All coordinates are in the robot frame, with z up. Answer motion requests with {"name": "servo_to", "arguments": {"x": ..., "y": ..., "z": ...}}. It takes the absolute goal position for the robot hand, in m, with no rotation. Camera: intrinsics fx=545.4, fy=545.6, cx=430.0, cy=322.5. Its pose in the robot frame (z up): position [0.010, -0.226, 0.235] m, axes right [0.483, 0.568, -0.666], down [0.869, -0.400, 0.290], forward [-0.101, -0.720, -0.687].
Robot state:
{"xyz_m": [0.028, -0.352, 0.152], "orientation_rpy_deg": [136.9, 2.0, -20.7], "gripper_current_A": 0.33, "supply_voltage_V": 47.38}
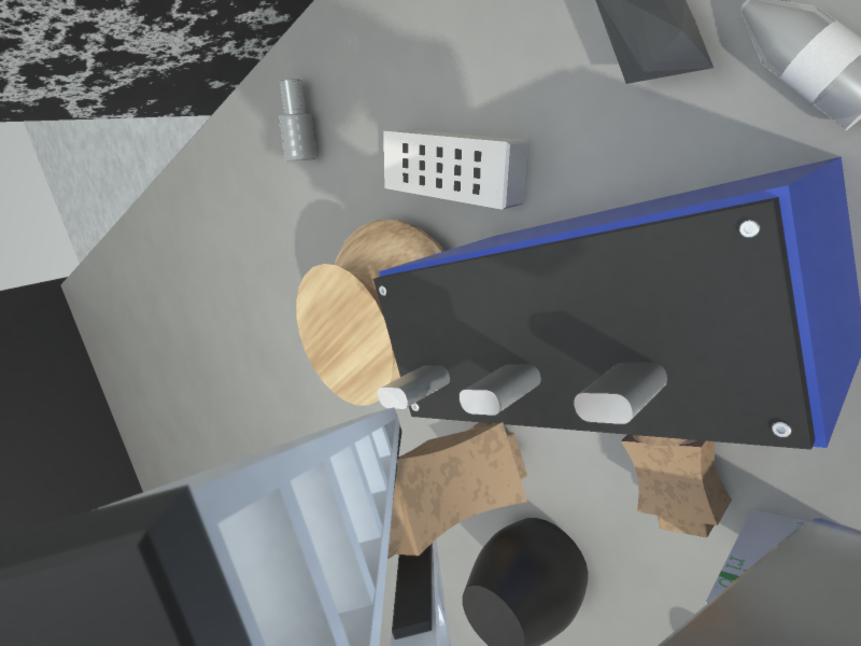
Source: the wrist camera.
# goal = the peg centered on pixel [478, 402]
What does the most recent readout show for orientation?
[136.9, 2.0, -20.7]
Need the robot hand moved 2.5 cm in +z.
{"name": "servo_to", "arguments": {"x": 0.028, "y": -0.352, "z": 0.177}}
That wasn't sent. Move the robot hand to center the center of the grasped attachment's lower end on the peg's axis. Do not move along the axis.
{"name": "servo_to", "arguments": {"x": 0.012, "y": -0.356, "z": 0.152}}
